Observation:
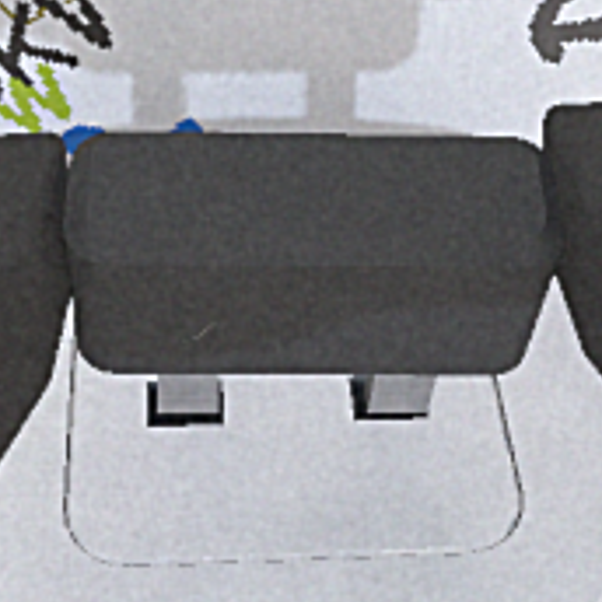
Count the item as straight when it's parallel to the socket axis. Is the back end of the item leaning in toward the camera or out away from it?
toward

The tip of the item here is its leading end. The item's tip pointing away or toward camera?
away

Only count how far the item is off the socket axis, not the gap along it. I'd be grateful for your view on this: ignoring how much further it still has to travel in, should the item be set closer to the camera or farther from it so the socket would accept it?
farther

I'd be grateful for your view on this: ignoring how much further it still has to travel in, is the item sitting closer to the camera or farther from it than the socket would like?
closer

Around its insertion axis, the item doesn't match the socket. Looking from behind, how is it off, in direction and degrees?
Clockwise by 2°

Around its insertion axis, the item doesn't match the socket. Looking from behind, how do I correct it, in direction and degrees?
Counter-clockwise by 2°

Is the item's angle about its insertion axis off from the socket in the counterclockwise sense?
No.
